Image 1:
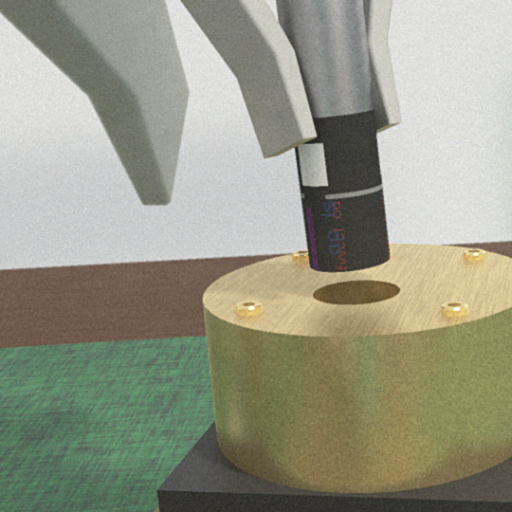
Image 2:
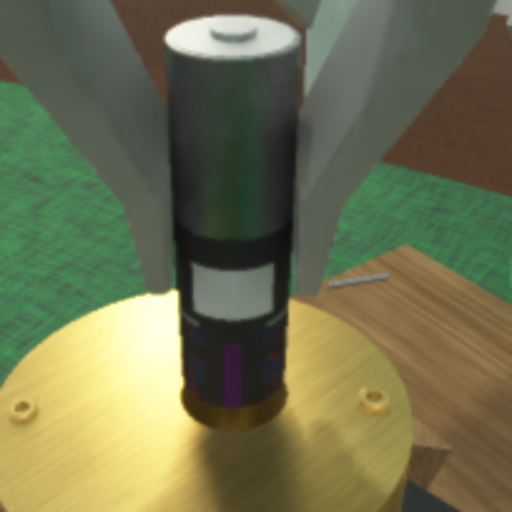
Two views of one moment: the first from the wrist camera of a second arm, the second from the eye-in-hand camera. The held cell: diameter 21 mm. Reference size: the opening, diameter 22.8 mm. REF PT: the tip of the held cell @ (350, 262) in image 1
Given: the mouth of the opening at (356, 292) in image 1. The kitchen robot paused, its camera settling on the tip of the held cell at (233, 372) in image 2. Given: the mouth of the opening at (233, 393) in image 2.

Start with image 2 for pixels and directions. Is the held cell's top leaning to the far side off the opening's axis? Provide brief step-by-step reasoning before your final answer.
Leading end at (233, 372)
50 mm back along its center line: (233, 148)
If it were straight, that would be at (223, 142)
The difference has a component of 6.1 px to the near side
At about 2.43 px/mm, that's 6.1 / 2.43 = 2.5 mm
Its top leans asin(2.5 / 50) = 3° that way, so its leading end points to the far side
Answer: No

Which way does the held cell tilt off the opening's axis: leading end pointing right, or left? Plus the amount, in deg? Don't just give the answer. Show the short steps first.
Leading end at (233, 372)
50 mm back along its center line: (233, 148)
If it were straight, that would be at (223, 142)
The difference has a component of 9.3 px right
At about 6.02 px/mm, that's 9.3 / 6.02 = 1.5 mm
Its top leans asin(1.5 / 50) = 2° that way, so its leading end points left
Answer: Left, 2°

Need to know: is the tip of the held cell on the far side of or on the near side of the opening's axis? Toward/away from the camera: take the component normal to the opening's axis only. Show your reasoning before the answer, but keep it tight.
Image 2: leading end at (233, 372), opening at (233, 393)
Image 1: leading end at (350, 262), opening at (356, 292)
Let g be the gap along the axis, d the offset away from image 2's camera, and s the offset to the right in image 2
s ≈ 0.0 mm
In image 2 it looks 4.2 mm out along the axis: 0.75 g + 0.66 d = 4.2
In image 1 it looks 7.6 mm out along the axis: 0.96 g - 0.23 d - 0.15 s = 7.6
Solving: g = 7.4 mm, d = -2.1 mm
Answer: Near side

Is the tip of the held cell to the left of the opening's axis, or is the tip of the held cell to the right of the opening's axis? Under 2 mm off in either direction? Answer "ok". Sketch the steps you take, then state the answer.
Leading end at (233, 372), opening at (233, 393)
Gap along the axis ≈ 7.5 mm
Pushed straight in, it lands at (234, 399)
Its miss has a component of 0.2 px right
Scale that way ≈ 4.81 px/mm
Offset = 0.2 / 4.81 = 0.0 mm
Answer: ok
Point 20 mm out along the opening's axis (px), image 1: (352, 216)
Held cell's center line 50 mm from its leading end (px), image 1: (327, 66)
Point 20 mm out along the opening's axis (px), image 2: (230, 315)
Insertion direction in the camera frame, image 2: [0.03, 0.78, 0.62]
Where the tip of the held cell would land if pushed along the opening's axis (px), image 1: (351, 290)
